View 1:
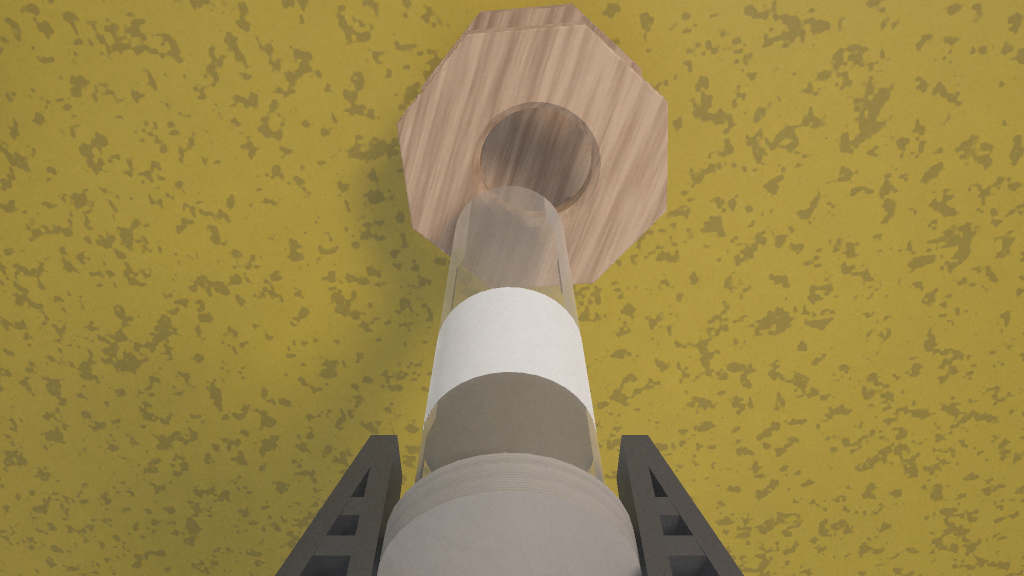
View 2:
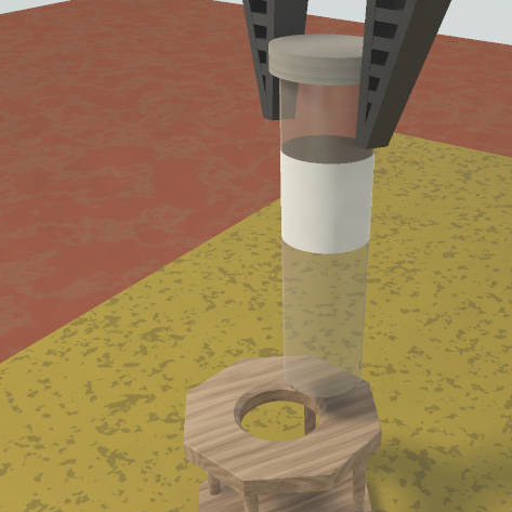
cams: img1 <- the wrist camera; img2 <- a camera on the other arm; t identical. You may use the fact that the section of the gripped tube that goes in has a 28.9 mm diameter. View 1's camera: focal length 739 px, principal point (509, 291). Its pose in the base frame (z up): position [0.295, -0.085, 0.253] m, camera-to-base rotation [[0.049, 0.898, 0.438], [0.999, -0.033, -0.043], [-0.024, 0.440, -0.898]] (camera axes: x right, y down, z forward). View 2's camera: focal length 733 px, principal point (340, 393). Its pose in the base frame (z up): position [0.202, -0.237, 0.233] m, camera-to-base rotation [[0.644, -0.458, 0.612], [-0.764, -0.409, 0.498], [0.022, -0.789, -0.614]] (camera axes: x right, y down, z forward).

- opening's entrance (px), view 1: (536, 166)
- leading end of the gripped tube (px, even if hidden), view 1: (509, 235)
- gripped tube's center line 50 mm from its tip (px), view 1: (509, 334)
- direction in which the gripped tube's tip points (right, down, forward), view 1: [0.00, -0.47, 0.88]
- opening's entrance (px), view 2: (280, 410)
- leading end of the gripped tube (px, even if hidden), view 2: (322, 376)
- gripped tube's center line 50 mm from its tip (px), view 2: (325, 252)
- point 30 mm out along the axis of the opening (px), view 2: (277, 344)
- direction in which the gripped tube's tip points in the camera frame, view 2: [-0.03, 0.82, 0.58]
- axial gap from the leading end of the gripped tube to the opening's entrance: 1.10 cm
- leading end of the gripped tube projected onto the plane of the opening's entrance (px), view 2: (322, 400)
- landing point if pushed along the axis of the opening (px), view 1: (510, 221)
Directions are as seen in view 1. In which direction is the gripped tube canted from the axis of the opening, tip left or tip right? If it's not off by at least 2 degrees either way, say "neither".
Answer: neither
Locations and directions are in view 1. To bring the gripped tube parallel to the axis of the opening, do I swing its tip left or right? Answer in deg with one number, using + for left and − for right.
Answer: -1
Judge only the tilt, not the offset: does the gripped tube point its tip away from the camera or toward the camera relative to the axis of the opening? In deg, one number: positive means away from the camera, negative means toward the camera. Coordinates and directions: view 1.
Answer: -2
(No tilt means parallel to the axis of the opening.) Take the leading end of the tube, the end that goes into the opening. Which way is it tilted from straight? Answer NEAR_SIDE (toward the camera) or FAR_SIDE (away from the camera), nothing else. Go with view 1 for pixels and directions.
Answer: NEAR_SIDE
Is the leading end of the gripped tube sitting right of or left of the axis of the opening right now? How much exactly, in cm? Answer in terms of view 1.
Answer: left, 0.68 cm
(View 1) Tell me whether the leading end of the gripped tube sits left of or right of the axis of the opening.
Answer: left
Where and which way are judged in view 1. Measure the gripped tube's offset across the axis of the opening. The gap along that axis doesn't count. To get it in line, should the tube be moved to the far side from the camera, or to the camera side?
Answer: To the camera side, 15.7 mm.
